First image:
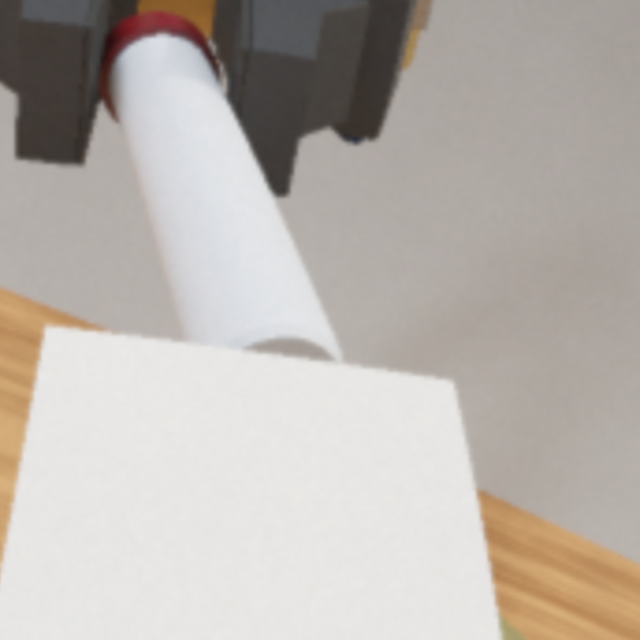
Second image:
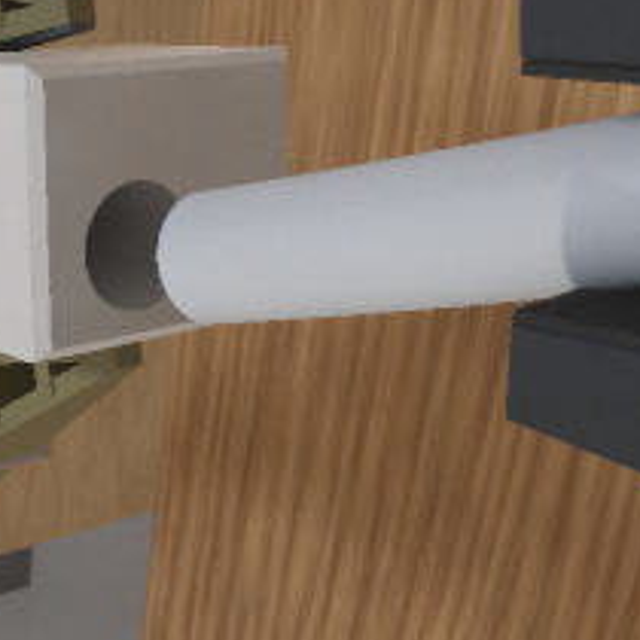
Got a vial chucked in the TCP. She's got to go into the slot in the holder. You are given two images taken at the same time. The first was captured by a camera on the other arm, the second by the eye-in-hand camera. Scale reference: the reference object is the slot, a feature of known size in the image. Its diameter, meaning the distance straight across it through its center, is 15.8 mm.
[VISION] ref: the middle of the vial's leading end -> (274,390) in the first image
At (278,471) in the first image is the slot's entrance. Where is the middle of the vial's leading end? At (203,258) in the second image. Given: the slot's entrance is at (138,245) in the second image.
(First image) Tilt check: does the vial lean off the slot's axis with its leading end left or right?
right
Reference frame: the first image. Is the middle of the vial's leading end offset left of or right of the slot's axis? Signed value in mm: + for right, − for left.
0
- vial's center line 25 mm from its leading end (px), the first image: (223,246)
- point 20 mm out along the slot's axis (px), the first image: (272,335)
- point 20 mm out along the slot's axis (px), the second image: (255,268)
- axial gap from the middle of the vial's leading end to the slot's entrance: 11 mm
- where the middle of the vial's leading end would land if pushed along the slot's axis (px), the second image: (139,245)
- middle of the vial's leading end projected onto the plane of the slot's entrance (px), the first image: (278,472)
